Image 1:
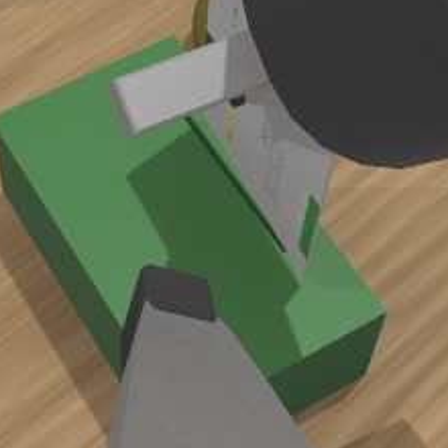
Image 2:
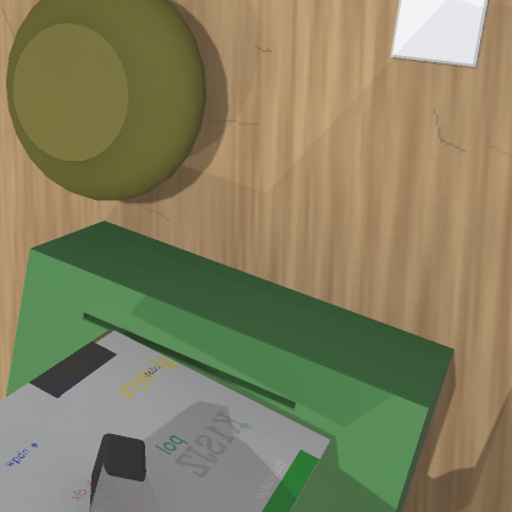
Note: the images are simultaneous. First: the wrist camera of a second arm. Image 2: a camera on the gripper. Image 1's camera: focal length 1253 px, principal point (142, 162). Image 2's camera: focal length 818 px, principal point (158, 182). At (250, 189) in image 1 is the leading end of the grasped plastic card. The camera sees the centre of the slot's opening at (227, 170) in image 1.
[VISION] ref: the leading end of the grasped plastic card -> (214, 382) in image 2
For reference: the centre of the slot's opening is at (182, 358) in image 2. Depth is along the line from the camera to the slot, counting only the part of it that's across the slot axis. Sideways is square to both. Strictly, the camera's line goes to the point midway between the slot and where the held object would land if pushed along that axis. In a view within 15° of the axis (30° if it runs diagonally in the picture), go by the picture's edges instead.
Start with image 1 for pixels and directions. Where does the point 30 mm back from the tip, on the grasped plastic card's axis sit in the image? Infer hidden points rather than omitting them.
(261, 121)
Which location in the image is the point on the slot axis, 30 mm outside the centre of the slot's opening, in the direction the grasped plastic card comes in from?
(233, 100)
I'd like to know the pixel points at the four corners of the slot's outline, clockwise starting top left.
(171, 100), (176, 97), (287, 247), (282, 250)
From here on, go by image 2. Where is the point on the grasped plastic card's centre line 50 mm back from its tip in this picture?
(100, 497)
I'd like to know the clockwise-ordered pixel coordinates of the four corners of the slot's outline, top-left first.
(86, 314), (291, 401), (289, 408), (85, 320)
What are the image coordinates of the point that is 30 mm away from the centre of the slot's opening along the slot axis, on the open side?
(116, 410)
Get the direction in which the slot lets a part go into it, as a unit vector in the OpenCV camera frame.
[0.46, -0.15, 0.87]
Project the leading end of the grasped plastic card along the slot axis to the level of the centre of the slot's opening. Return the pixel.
(222, 375)
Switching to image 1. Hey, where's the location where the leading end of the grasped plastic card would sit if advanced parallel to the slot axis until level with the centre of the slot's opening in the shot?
(249, 199)
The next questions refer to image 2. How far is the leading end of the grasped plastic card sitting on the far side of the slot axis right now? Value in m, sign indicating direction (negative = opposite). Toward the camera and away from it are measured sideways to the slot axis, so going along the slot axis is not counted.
-0.0056
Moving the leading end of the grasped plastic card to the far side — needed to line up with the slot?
Yes
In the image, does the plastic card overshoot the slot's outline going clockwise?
Yes.
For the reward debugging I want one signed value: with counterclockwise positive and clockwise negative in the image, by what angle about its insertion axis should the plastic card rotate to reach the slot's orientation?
5°
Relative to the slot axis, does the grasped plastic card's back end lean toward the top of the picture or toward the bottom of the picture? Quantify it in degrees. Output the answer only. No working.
Down, 1°
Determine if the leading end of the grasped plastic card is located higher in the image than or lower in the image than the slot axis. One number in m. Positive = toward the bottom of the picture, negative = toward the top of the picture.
0.0085
